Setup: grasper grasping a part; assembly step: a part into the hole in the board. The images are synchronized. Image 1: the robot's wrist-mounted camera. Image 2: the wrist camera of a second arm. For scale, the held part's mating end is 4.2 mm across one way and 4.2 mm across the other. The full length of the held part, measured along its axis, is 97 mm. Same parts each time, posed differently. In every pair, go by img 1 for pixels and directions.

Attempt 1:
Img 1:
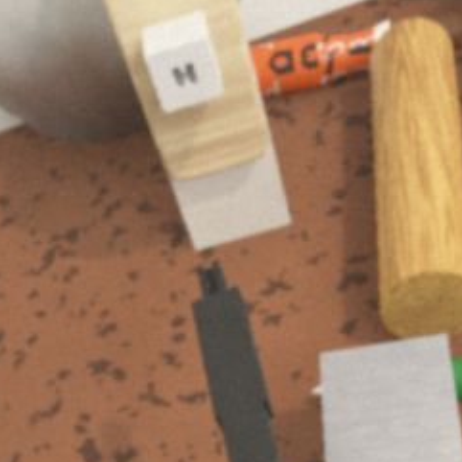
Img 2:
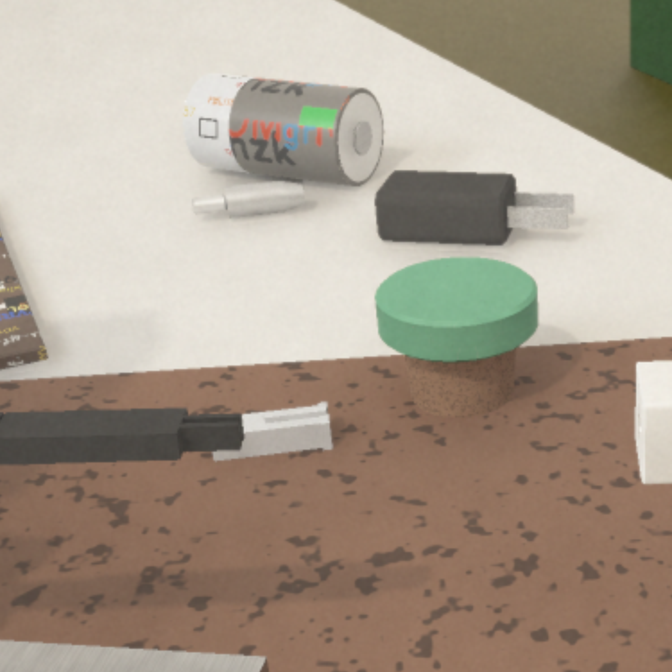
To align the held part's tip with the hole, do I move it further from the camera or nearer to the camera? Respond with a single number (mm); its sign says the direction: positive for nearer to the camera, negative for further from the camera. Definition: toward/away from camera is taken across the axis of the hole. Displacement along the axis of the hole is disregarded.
0.5

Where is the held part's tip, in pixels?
x=210, y=271

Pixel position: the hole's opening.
x=184, y=76

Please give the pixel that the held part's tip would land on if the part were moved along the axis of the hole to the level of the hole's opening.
x=179, y=79

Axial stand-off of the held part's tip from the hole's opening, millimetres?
59.7 mm

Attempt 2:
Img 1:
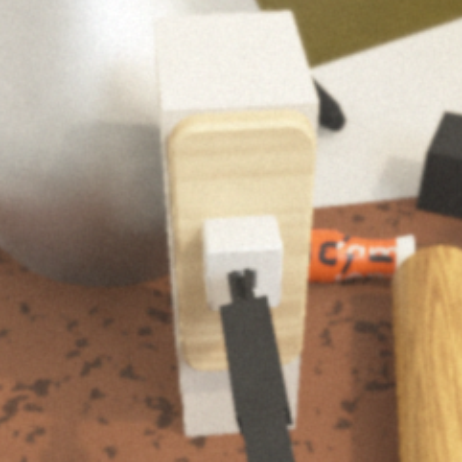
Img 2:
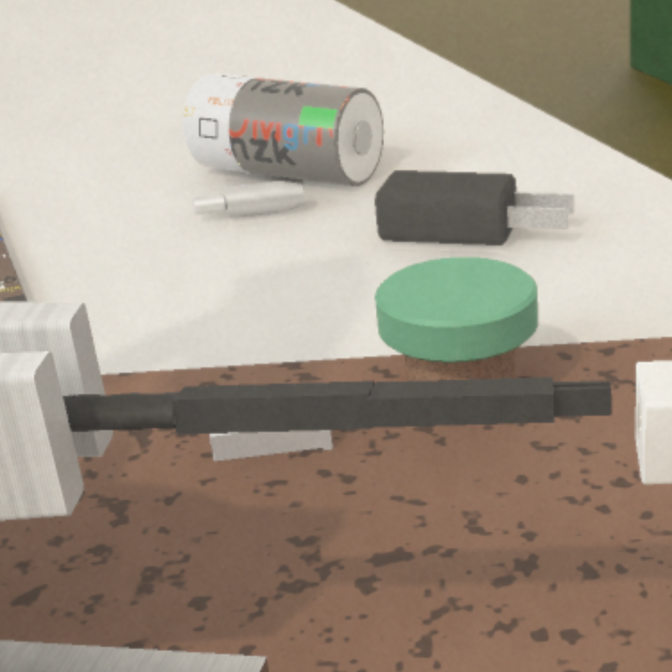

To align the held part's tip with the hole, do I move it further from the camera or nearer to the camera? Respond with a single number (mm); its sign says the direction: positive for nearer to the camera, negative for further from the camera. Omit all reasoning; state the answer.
-3.8

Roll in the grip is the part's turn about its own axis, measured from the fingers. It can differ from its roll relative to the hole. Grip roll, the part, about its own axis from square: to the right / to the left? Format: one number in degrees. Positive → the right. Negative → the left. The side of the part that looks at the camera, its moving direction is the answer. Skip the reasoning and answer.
-11.8

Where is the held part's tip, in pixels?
x=240, y=278

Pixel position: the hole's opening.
x=244, y=280

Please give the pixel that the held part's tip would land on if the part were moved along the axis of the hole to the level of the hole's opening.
x=237, y=264

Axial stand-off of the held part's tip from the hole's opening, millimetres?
4.1 mm

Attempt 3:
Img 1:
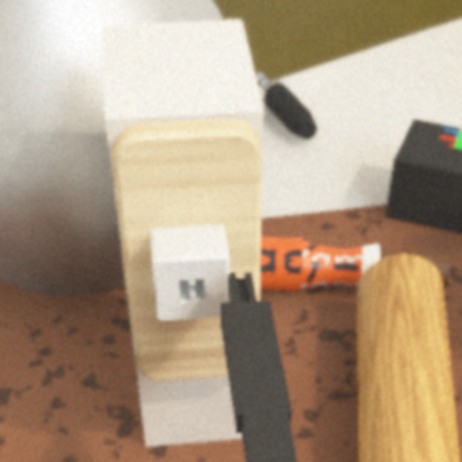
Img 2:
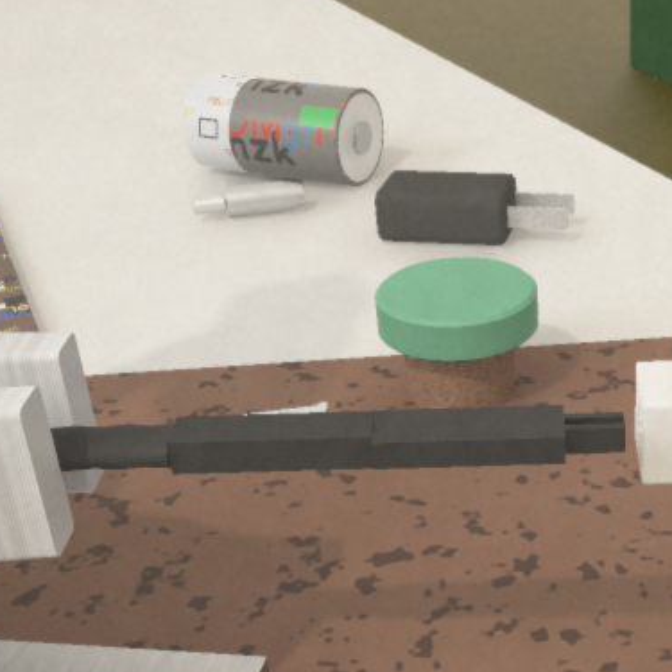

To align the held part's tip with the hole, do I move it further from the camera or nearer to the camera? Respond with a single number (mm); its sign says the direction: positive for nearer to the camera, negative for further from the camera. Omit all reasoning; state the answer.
-2.6

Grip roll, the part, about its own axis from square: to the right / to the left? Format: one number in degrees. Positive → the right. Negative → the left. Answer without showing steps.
2.6

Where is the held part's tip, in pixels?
x=239, y=281

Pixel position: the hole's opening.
x=192, y=290

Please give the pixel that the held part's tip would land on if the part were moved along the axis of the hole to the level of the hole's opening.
x=237, y=271

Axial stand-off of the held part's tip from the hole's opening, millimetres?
2.7 mm

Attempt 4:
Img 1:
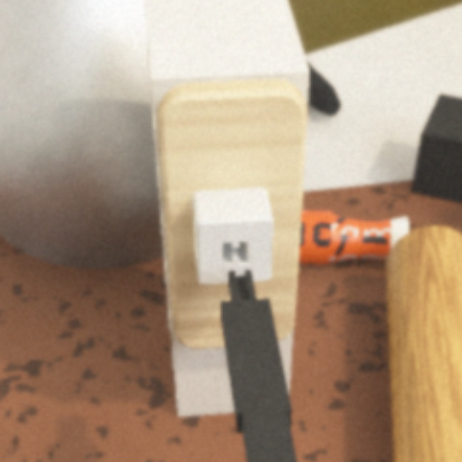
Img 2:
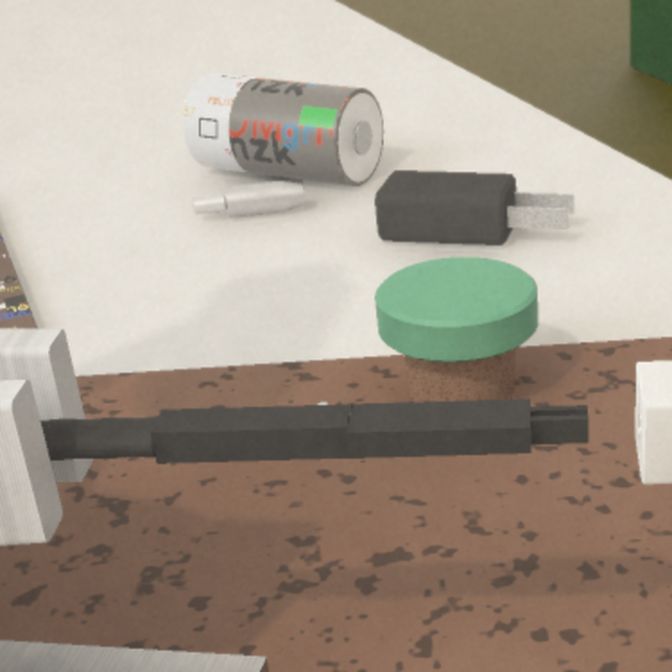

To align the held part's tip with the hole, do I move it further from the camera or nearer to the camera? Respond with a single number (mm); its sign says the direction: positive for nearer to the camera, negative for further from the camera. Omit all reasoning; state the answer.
0.0

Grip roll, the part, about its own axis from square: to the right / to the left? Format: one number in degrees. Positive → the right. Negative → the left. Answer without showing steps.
0.0

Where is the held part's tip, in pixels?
x=239, y=279

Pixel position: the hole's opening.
x=235, y=253

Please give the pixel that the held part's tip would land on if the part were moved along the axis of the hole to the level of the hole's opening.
x=235, y=253

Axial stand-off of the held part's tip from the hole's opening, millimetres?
7.6 mm

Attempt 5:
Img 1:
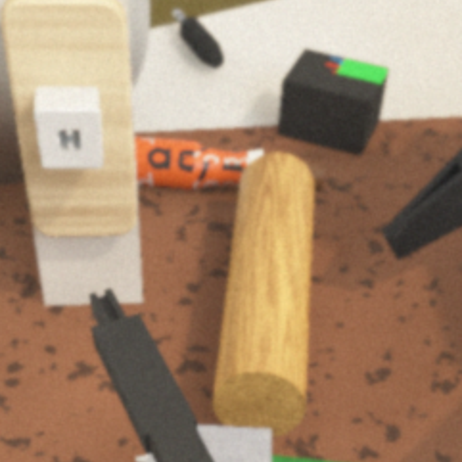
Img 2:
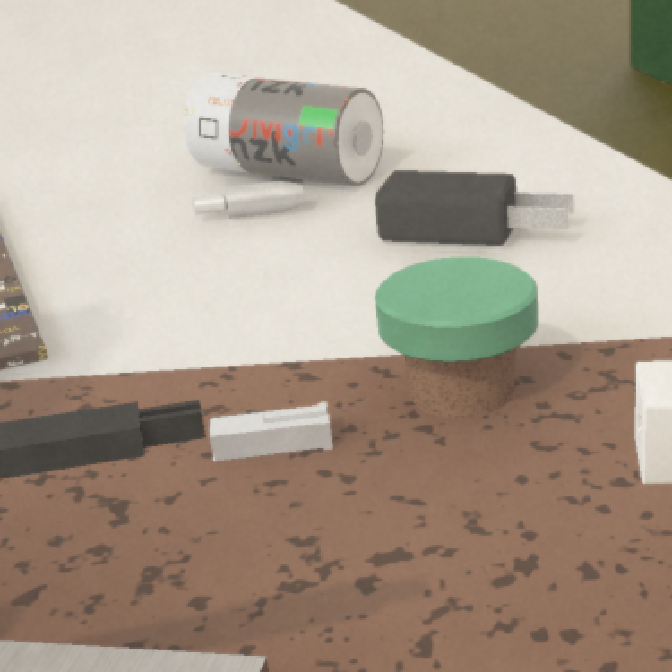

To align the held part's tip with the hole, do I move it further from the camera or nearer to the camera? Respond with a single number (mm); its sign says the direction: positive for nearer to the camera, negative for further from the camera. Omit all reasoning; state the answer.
-6.8

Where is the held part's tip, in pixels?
x=101, y=299

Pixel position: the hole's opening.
x=69, y=140

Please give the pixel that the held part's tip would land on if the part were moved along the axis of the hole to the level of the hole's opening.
x=95, y=112

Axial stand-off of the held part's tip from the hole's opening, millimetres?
62.9 mm
